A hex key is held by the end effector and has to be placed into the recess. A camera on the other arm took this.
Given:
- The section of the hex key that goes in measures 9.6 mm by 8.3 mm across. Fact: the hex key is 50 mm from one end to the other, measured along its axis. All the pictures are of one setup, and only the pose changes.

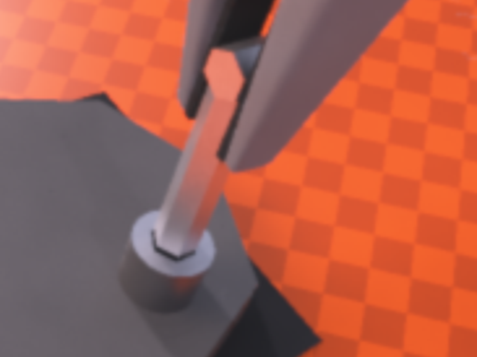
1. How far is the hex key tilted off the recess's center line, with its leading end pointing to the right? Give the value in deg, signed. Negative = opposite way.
0
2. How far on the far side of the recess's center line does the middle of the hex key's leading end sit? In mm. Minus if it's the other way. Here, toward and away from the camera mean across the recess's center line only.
0.0
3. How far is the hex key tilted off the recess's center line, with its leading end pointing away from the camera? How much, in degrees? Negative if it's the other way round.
0
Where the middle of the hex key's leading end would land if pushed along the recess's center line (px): x=173, y=242

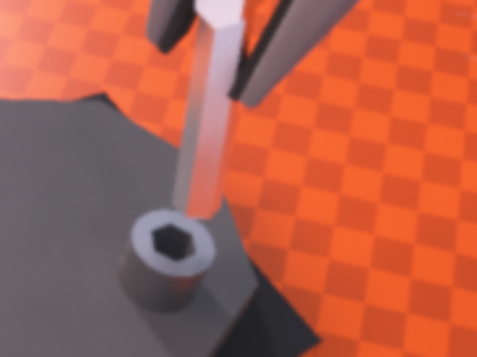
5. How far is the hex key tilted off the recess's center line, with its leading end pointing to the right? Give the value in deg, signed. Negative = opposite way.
11
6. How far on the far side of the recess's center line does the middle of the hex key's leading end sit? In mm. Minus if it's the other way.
2.2
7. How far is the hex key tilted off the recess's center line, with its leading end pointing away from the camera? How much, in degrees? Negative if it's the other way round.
-8
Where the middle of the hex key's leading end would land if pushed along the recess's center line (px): x=183, y=237

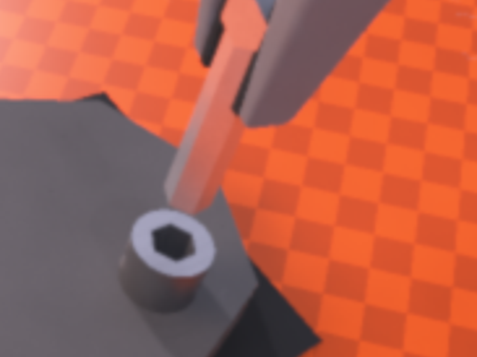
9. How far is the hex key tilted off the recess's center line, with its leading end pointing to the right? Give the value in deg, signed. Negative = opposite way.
-1
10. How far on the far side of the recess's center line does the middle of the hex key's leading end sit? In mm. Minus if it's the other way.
-1.2
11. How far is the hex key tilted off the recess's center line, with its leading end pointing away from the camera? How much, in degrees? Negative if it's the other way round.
3
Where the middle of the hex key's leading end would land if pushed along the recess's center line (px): x=167, y=244

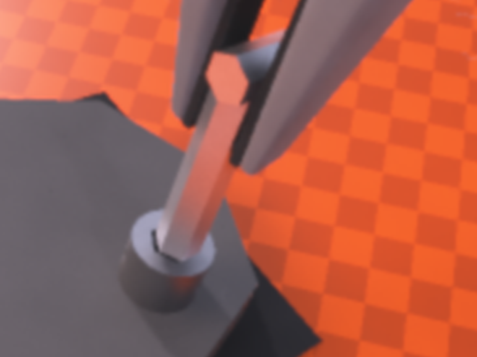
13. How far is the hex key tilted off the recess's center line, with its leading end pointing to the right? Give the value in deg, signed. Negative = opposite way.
0
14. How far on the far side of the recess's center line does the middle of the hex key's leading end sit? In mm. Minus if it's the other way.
-1.8
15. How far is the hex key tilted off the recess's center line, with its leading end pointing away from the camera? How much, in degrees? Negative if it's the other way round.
0
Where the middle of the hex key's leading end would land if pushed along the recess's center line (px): x=174, y=249

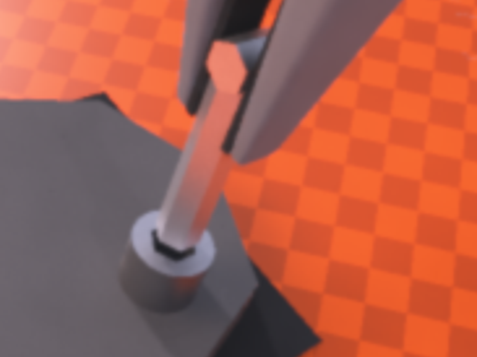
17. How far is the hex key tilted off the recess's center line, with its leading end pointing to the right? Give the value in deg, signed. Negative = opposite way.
0
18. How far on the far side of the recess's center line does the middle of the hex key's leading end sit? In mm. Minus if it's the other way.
0.0
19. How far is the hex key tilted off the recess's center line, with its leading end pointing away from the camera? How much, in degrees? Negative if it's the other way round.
0
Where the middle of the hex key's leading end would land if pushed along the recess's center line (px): x=173, y=242

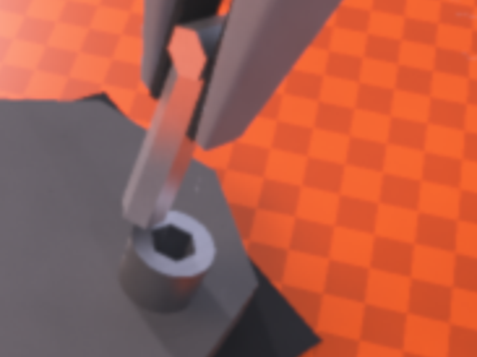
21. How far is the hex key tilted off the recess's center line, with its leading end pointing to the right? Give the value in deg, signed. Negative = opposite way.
-2
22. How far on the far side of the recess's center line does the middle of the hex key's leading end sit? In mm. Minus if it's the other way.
2.4
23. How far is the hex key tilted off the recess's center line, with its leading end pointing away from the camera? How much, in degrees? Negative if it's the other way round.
3
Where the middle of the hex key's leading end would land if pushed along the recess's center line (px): x=139, y=220

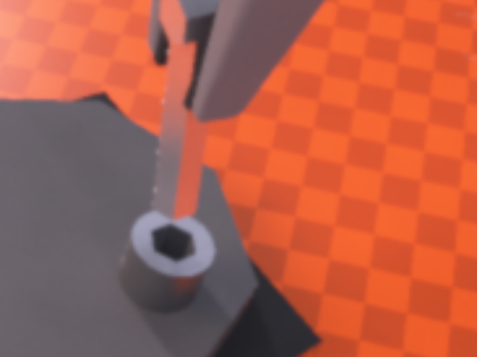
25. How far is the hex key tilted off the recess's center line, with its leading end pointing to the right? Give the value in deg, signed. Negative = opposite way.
10
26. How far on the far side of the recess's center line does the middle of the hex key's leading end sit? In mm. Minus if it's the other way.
0.7
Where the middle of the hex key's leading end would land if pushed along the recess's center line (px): x=162, y=235

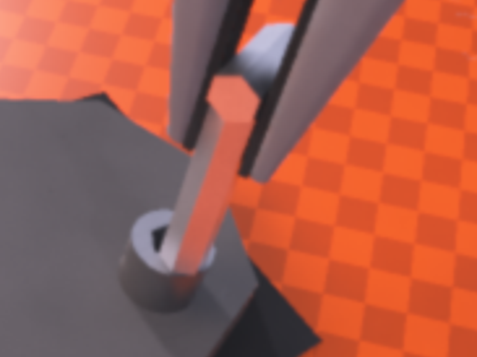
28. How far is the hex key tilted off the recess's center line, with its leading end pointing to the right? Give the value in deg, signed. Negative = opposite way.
2
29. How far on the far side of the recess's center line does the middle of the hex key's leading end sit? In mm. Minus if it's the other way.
-3.6
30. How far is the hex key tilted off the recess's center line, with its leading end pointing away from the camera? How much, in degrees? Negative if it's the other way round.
0
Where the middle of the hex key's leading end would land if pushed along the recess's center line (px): x=181, y=260
